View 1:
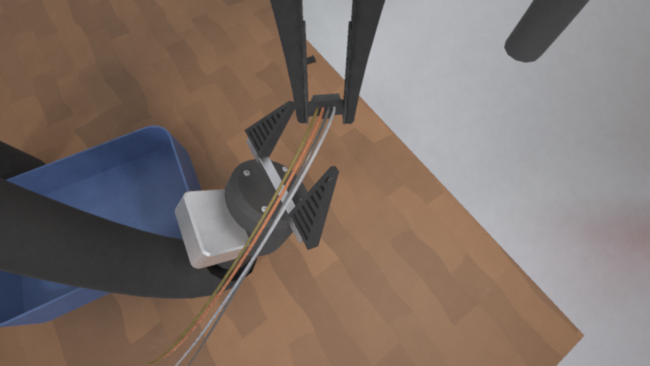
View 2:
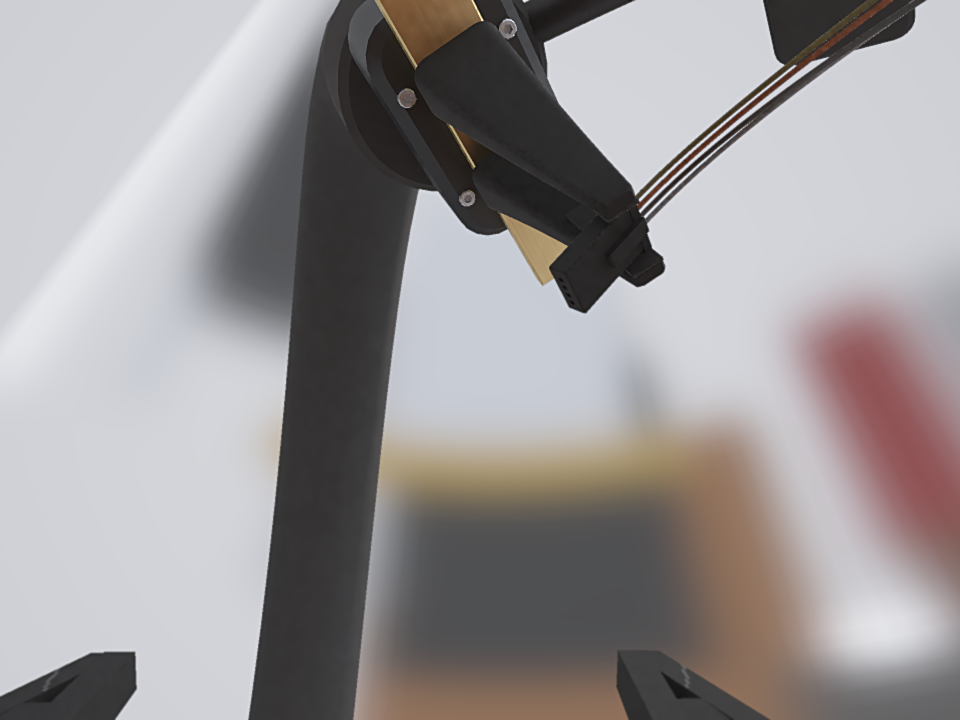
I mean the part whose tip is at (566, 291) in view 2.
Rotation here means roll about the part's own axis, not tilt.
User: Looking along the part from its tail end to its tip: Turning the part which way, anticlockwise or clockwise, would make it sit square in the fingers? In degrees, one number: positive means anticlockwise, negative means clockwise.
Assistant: -5
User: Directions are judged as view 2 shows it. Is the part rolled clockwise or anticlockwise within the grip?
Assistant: Clockwise
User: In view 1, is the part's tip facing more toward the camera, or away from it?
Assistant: Away
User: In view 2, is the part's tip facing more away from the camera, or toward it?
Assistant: Toward
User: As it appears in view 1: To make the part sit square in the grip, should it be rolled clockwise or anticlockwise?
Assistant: Clockwise
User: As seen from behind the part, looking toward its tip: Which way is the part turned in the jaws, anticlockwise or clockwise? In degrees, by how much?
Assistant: 5° anticlockwise
